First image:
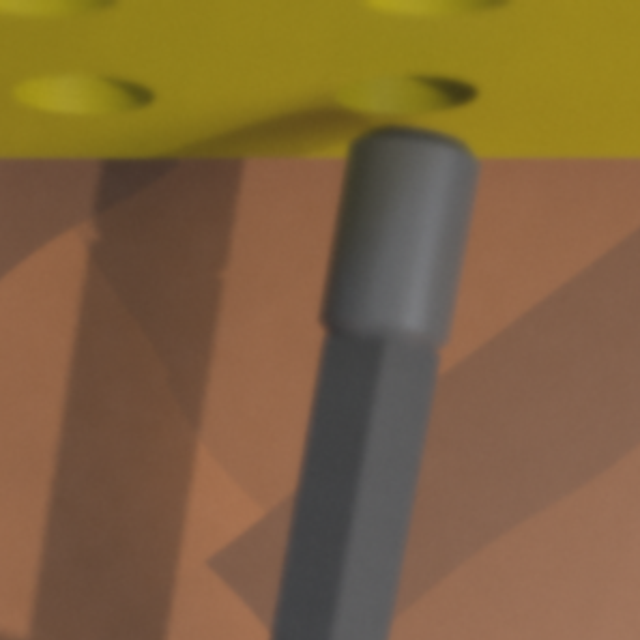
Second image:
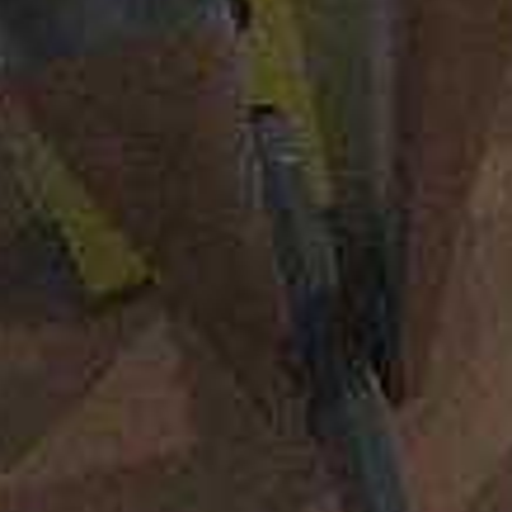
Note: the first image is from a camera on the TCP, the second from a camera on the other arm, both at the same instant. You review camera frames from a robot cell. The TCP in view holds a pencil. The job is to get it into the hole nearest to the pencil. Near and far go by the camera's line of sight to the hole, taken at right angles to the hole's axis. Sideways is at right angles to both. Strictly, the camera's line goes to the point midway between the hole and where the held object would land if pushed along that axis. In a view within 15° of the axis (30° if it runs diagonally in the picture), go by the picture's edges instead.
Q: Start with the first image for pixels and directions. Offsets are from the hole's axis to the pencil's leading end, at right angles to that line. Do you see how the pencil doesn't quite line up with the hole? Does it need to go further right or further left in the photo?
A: It needs to go further left.
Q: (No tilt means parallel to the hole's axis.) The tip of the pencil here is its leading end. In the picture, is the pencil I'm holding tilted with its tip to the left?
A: No
